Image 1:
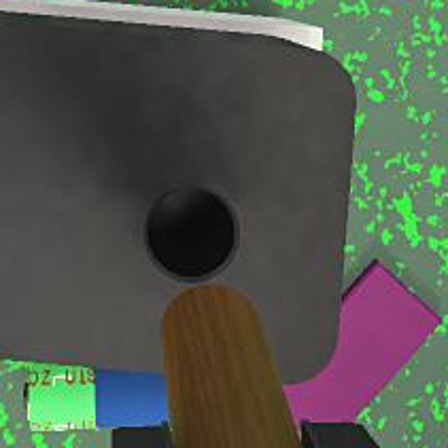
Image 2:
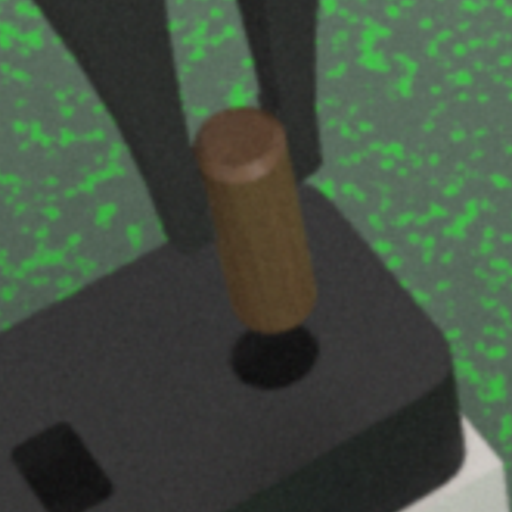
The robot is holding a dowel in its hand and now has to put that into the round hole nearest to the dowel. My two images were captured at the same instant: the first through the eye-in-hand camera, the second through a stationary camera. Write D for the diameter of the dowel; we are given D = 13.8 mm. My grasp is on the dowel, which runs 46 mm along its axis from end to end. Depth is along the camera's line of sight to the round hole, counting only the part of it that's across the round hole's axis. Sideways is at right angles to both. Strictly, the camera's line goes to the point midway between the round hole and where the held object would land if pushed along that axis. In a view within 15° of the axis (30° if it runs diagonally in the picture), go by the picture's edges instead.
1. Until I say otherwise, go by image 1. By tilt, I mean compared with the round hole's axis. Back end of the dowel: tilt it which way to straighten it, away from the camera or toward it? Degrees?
Toward the camera, 4°
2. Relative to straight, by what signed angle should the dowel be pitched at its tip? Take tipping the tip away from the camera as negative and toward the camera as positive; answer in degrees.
-4°
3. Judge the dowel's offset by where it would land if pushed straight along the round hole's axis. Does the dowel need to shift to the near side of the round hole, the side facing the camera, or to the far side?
near
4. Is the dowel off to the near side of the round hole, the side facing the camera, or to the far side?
far
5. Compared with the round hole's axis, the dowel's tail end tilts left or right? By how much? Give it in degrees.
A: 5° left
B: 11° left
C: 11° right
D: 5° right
A
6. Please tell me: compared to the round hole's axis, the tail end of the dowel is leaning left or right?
Left
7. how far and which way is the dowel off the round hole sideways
2.7 mm left
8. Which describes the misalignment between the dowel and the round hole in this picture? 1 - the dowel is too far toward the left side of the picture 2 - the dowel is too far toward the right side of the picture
1
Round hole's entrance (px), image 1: (191, 234)
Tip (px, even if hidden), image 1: (209, 326)
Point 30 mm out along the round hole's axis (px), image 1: (225, 310)
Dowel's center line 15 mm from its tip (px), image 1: (223, 392)
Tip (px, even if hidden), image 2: (275, 301)
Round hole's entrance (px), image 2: (273, 351)
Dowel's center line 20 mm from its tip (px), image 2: (259, 234)
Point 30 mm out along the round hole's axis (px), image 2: (247, 241)
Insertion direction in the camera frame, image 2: [0.01, 0.64, 0.77]
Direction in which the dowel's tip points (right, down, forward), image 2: [-0.02, 0.55, 0.83]
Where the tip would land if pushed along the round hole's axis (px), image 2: (291, 374)
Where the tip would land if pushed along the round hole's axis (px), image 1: (189, 271)
